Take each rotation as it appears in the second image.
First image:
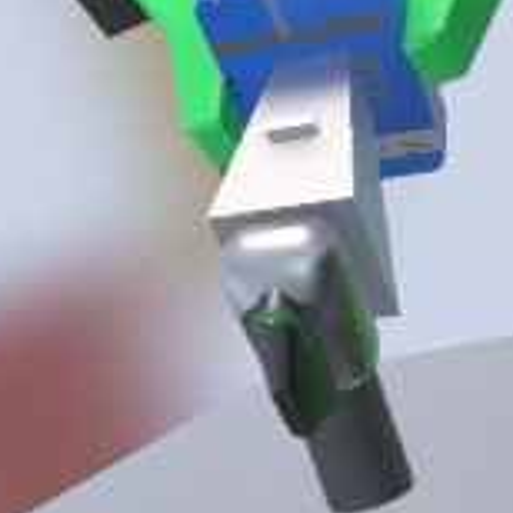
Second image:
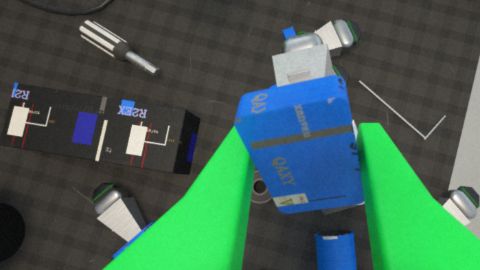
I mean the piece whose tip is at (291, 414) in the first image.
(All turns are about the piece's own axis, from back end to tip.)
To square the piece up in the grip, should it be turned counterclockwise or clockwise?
Clockwise
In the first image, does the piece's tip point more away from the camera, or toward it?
Toward
